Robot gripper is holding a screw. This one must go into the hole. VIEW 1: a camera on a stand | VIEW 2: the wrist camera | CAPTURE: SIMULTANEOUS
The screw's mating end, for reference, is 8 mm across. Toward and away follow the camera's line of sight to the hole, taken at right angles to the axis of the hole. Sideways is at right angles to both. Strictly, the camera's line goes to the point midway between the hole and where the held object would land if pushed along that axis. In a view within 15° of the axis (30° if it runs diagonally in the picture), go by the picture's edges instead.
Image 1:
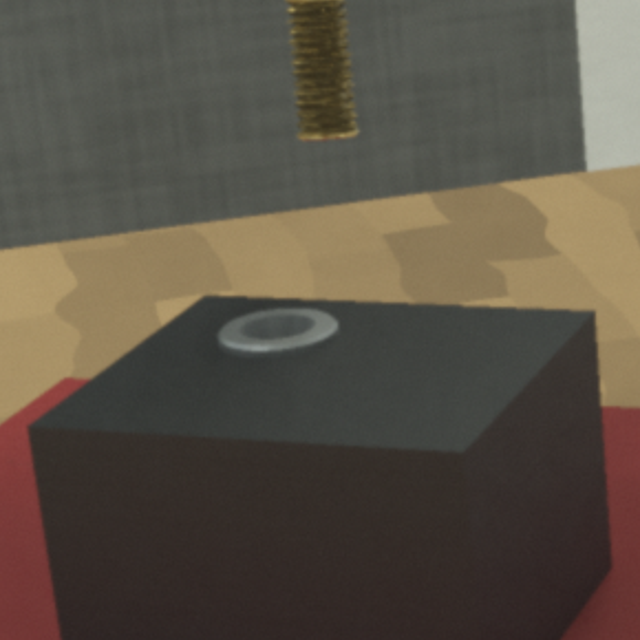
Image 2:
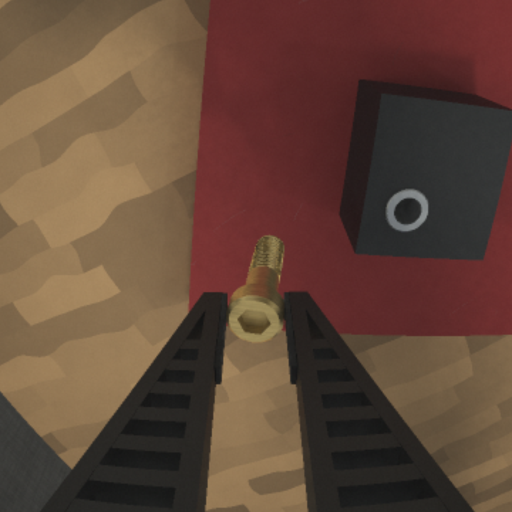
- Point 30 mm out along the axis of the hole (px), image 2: [440, 256]
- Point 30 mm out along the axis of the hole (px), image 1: [247, 66]
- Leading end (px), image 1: [327, 135]
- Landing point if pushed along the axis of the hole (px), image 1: [336, 220]
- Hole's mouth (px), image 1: [277, 326]
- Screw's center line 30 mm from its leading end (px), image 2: [257, 308]

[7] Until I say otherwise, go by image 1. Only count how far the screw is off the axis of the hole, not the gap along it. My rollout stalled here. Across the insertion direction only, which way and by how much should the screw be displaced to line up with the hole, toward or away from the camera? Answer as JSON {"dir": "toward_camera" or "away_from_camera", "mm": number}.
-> {"dir": "toward_camera", "mm": 41}

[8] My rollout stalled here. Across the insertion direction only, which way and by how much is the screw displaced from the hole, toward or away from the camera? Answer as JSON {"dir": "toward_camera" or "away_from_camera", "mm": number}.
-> {"dir": "away_from_camera", "mm": 41}
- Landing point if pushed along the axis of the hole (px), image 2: [269, 230]
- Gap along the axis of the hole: 0.011 m
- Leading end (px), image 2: [270, 247]

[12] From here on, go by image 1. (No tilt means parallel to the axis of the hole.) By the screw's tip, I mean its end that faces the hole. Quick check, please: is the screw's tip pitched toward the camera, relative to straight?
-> Yes

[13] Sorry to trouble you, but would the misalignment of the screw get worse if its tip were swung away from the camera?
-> No

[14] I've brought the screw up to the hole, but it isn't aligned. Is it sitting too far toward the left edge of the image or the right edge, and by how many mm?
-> The right edge, 8 mm
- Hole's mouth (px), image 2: [407, 211]
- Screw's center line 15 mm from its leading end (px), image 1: [317, 15]
